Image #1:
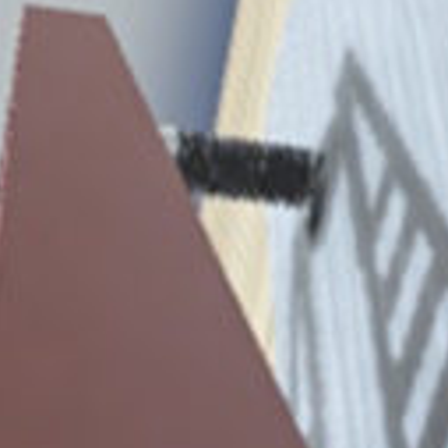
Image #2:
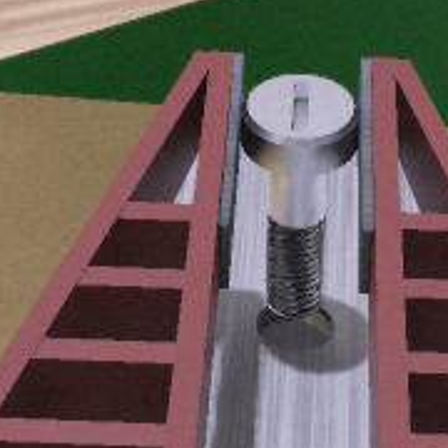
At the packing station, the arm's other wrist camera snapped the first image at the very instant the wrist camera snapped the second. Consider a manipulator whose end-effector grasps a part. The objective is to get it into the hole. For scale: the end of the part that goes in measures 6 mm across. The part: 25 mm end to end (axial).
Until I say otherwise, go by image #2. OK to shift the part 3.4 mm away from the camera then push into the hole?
No. That move goes the wrong way. Swing the part's rear end 2.1 deg right and 4.3 deg away from the camera, pivoting on its tip. Move the part 3.4 mm towards the camera. Then push it straight in.
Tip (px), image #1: (308,179)
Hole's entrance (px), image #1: (316,199)
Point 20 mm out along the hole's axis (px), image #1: (91,151)
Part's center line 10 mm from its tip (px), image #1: (198,164)
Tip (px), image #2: (293,300)
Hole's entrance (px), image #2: (295,324)
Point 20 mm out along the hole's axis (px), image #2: (309,164)
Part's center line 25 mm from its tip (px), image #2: (300,108)
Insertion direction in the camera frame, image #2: [-0.07, 0.83, 0.55]
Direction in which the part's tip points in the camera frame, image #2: [-0.03, 0.79, 0.61]
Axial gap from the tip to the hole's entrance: 0.4 mm
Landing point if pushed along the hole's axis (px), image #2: (293,303)
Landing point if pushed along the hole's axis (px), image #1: (312,180)

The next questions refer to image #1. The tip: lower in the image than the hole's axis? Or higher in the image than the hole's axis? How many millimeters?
Higher, 1.5 mm

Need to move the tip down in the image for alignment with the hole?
Yes
